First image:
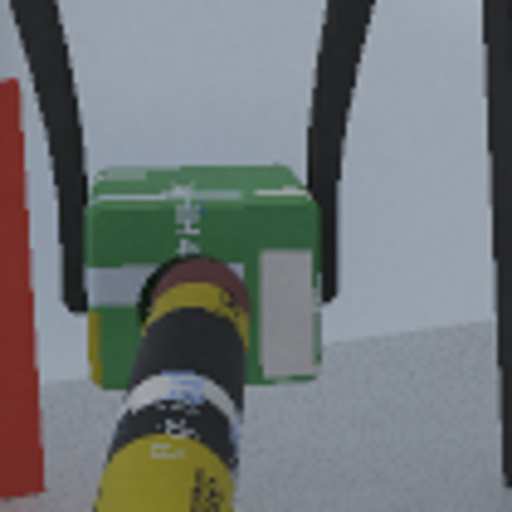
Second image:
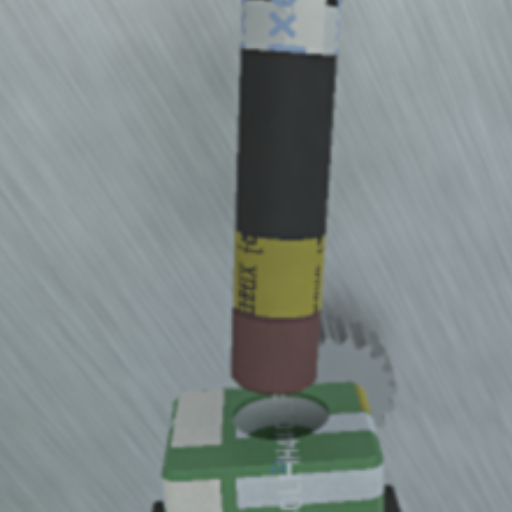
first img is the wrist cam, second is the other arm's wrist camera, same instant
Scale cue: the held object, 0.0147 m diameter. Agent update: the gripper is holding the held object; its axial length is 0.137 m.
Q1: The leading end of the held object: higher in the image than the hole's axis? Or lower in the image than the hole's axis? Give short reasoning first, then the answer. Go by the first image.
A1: Leading end at [202, 305], hole at [193, 309]
Gap along the axis ≈ 8.0 mm
Pushed straight in, it lands at [200, 294]
Its miss has a component of 14.8 px up in the image
Scale that way ≈ 6.4 px/mm
Offset = 14.8 / 6.4 = 2.3 mm
Answer: Higher
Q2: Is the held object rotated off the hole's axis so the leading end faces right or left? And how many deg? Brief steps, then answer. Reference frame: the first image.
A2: Leading end at [202, 305]
50 mm back along its center line: [180, 420]
If it were straight, that would be at [216, 386]
The difference has a component of 35.8 px left
At about 8.31 px/mm, that's 35.8 / 8.31 = 4.3 mm
Its back end leans asin(4.3 / 50) = 5° that way, so its leading end points right
Answer: Right, 5°
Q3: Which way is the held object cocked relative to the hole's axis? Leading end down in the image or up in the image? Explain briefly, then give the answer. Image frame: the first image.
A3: Leading end at [202, 305]
50 mm back along its center line: [180, 420]
If it were straight, that would be at [216, 386]
The difference has a component of 34.3 px down in the image
At about 8.1 px/mm, that's 34.3 / 8.1 = 4.2 mm
Its back end leans asin(4.2 / 50) = 5° that way, so its leading end points up in the image
Answer: Up
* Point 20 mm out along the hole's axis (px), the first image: [197, 337]
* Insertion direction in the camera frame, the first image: [-0.08, -0.13, 0.99]
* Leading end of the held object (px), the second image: [273, 380]
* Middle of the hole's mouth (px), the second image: [281, 414]
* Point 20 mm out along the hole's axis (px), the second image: [276, 310]
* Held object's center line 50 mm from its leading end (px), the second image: [288, 75]
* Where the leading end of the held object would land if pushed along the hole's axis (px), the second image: [275, 421]
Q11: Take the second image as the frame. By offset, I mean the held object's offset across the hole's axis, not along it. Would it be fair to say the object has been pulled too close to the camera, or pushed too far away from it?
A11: pulled
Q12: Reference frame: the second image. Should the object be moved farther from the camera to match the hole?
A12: Yes
